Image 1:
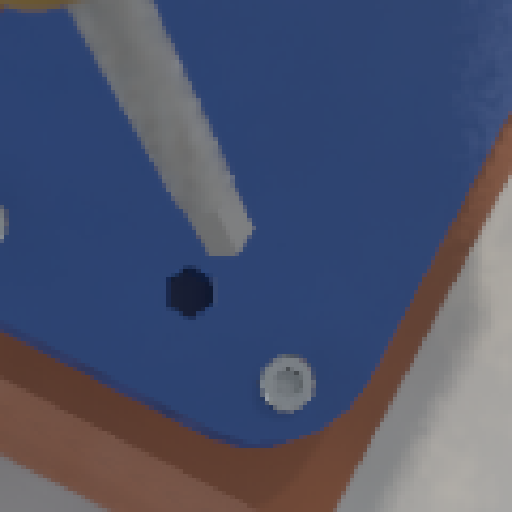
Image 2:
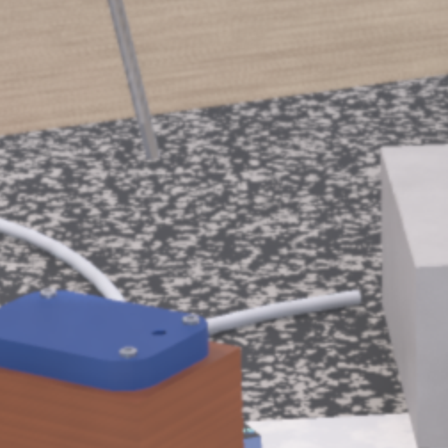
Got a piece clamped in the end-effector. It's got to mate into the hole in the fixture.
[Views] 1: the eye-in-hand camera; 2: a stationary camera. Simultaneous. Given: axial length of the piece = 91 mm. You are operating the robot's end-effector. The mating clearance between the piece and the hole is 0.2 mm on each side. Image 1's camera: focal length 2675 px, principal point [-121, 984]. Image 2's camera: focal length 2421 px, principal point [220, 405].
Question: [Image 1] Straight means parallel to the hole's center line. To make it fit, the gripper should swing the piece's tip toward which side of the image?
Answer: Left
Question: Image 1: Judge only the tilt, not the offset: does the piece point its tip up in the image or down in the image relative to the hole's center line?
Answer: Down
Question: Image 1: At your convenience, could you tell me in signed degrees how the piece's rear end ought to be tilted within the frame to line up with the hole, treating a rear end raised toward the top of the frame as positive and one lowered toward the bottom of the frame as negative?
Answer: -7.5°
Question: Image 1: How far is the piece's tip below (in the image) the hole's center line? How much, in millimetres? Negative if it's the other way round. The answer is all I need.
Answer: 1.2
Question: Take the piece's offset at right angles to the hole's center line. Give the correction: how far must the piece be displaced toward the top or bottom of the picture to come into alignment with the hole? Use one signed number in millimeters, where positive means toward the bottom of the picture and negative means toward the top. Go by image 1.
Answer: -1.2 mm
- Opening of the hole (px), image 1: [190, 291]
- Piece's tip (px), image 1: [225, 230]
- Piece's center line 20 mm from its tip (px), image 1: [174, 130]
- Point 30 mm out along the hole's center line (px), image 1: [236, 242]
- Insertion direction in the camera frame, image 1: [0.02, -0.15, 0.99]
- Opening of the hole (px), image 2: [159, 332]
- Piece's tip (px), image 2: [153, 157]
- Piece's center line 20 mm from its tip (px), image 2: [135, 82]
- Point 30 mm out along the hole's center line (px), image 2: [153, 214]
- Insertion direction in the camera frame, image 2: [0.04, 0.93, 0.36]
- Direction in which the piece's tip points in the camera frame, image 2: [0.20, 0.81, 0.55]
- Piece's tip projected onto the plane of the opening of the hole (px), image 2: [162, 336]
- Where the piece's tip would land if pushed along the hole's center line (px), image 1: [158, 307]
